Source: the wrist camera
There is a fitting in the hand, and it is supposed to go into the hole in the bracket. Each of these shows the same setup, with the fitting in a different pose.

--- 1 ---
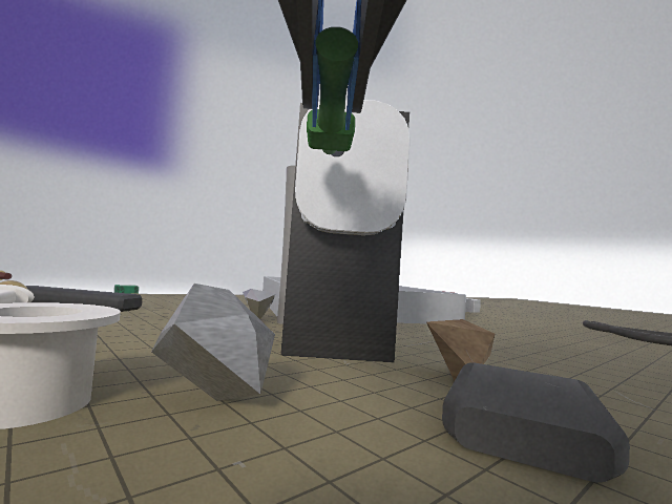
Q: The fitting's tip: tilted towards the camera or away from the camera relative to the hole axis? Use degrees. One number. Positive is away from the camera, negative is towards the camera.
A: 0

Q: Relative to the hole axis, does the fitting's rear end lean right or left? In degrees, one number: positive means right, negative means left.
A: 0

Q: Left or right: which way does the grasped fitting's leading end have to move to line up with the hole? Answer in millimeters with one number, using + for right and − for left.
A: 2.7

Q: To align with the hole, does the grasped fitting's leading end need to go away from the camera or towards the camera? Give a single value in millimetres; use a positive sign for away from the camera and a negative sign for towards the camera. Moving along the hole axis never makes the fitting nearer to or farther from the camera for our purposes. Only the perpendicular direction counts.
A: 3.0

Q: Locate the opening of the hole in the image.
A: [336, 148]

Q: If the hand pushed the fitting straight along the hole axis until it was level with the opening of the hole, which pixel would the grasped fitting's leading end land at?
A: [328, 155]

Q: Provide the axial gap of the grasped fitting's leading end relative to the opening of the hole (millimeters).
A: 9.2

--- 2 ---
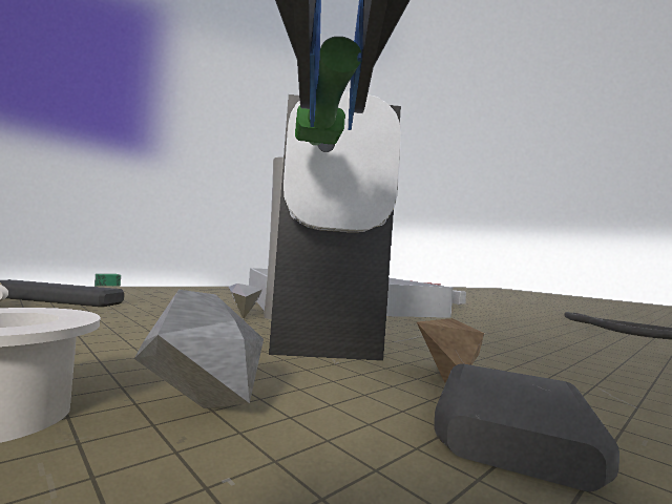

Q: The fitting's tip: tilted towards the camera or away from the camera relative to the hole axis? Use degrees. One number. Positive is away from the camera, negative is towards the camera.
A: 3

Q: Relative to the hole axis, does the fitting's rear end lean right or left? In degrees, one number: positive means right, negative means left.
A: 4

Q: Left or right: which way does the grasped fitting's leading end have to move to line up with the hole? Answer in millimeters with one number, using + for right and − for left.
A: 4.3

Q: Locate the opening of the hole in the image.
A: [326, 143]

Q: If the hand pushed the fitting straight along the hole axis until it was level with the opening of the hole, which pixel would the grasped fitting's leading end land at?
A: [314, 142]

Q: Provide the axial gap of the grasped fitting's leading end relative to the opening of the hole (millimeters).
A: 5.2

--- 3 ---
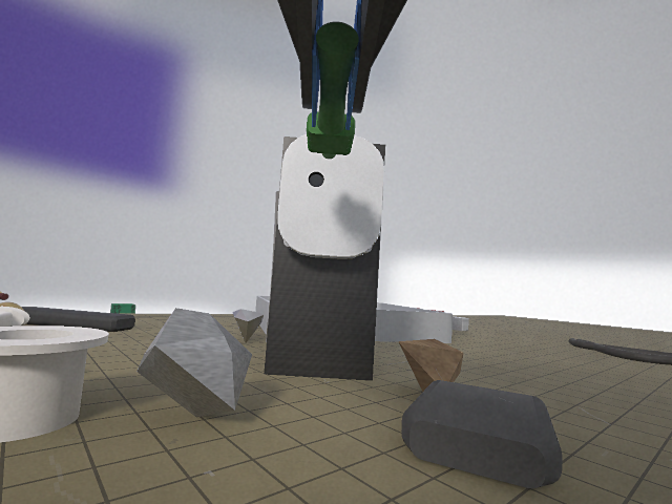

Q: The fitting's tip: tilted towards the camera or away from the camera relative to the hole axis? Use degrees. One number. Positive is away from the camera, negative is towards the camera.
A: 0

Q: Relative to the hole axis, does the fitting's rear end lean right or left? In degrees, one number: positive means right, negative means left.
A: 0

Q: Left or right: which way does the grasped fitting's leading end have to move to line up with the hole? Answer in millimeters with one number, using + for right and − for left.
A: -4.7

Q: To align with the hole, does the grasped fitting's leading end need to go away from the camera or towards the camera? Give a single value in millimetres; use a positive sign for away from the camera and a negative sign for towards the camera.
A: -3.8

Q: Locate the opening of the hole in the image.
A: [316, 179]

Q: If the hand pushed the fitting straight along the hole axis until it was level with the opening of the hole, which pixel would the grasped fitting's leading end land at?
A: [327, 170]

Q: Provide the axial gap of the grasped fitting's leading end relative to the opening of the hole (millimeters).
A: 21.3

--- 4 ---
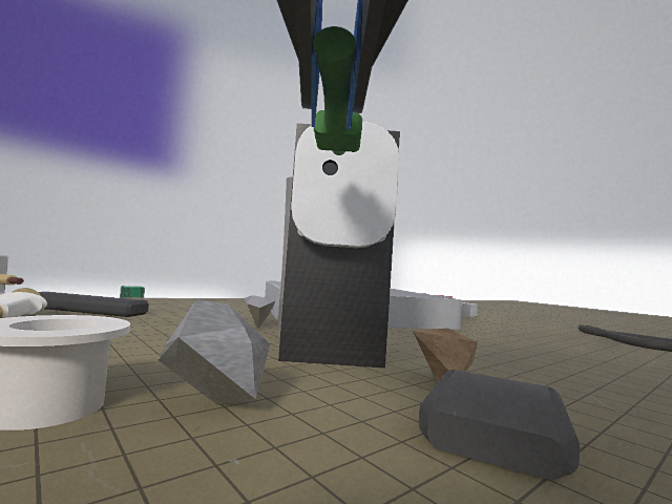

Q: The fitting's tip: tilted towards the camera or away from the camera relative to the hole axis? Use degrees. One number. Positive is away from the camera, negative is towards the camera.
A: 0

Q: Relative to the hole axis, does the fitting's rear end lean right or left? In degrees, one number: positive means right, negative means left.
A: -3

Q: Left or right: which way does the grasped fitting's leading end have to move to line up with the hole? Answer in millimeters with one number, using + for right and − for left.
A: -2.8

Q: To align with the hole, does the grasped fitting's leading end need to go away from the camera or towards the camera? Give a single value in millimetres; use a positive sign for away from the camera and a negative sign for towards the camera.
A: -1.8

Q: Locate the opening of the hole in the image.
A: [330, 167]

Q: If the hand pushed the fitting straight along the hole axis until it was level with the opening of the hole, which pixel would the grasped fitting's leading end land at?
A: [337, 163]

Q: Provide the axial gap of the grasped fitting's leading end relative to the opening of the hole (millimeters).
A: 19.1
